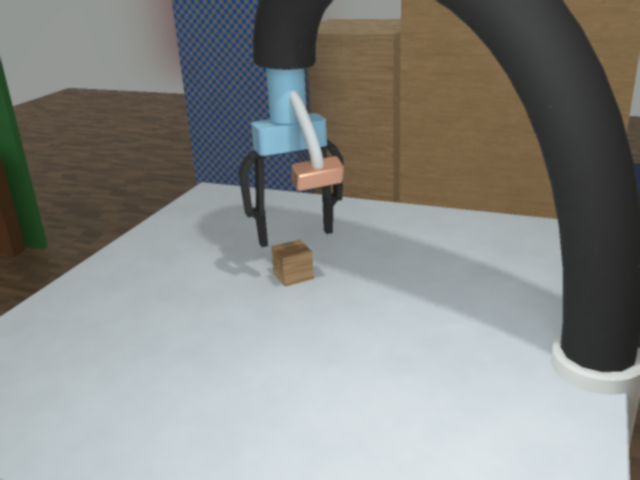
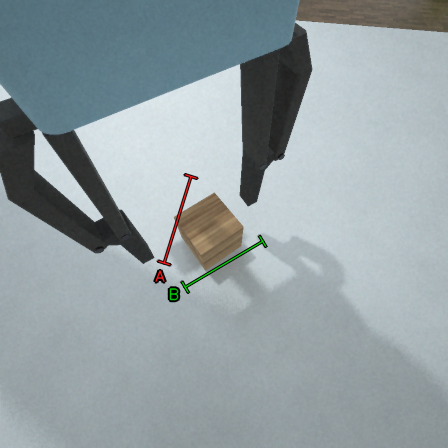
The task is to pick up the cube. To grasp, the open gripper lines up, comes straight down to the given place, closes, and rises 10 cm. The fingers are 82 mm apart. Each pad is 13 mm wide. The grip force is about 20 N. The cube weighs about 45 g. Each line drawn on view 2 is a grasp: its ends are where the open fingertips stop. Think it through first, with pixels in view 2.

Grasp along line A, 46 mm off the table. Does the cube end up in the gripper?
Open fingertips: (164, 263) and (191, 176)
Way in: clear.
Between the pads: nothing. They close 4 mm short of it.
Answer: No.
